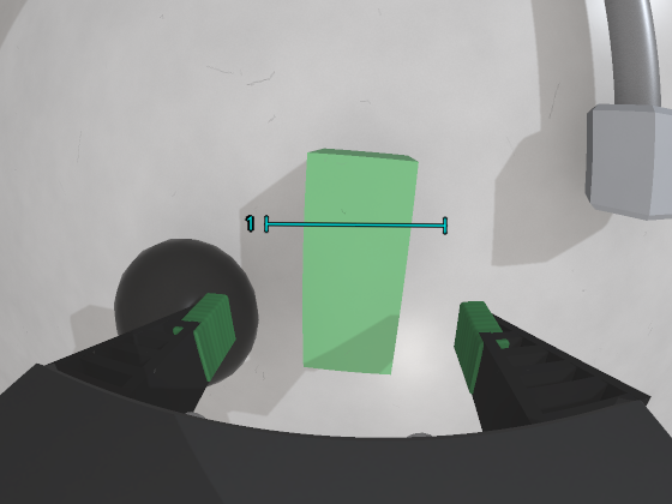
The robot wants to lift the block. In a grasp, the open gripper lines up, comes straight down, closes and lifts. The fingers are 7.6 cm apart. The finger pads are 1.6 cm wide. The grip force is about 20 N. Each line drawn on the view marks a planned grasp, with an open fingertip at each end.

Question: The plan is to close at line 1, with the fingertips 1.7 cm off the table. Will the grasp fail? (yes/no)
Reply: no
